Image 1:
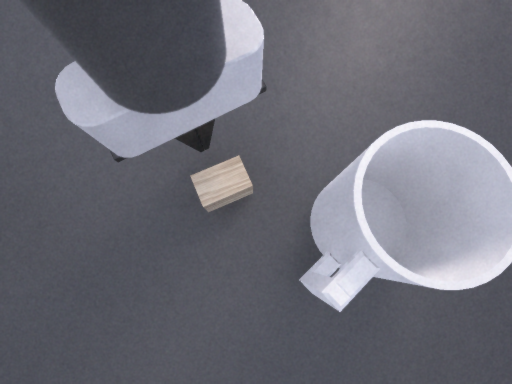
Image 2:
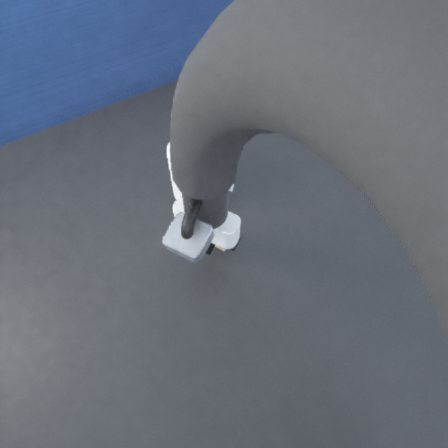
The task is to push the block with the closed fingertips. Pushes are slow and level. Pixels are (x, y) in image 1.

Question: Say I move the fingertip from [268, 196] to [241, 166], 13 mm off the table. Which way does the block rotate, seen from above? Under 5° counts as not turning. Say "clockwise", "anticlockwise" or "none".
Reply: anticlockwise
